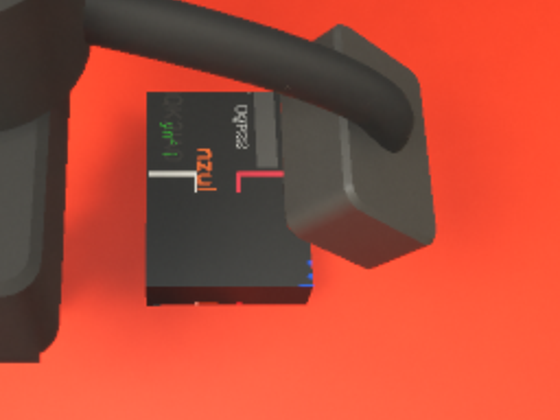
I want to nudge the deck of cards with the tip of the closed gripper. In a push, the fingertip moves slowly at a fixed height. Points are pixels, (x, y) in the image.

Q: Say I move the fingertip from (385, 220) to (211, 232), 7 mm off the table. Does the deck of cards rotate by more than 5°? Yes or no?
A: Yes
